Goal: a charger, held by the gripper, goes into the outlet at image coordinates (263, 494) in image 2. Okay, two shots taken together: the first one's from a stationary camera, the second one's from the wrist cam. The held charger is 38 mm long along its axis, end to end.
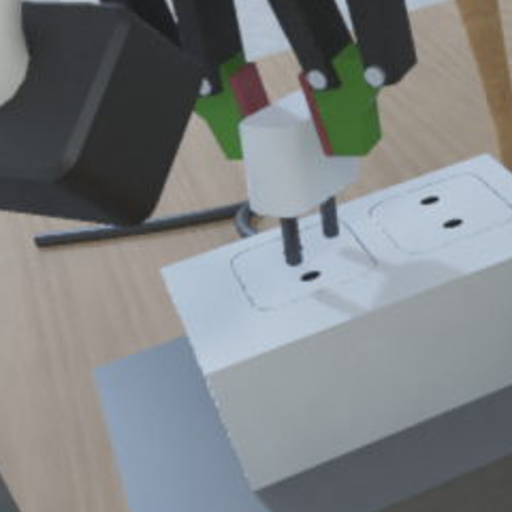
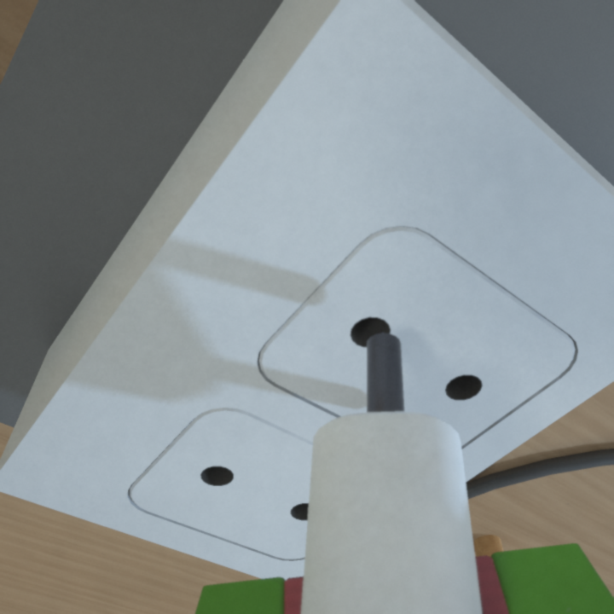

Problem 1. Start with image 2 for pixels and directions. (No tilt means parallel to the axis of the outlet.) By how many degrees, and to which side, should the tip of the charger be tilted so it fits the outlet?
7.0° to the left

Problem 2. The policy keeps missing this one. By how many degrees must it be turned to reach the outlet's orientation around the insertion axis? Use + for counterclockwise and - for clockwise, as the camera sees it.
43.3°

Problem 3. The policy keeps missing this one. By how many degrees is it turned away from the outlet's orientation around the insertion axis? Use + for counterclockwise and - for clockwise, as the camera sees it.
-43.3°

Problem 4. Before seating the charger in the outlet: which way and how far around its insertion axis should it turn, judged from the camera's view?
counterclockwise 43.3°

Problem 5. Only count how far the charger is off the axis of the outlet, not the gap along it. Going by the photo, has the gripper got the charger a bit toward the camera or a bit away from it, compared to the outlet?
A bit toward the camera, 29 mm.

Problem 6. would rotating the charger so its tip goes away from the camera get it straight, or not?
yes

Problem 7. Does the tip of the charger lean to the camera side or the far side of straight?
It leans to the camera side, by 8.0°.

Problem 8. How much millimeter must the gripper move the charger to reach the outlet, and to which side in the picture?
21 mm to the left
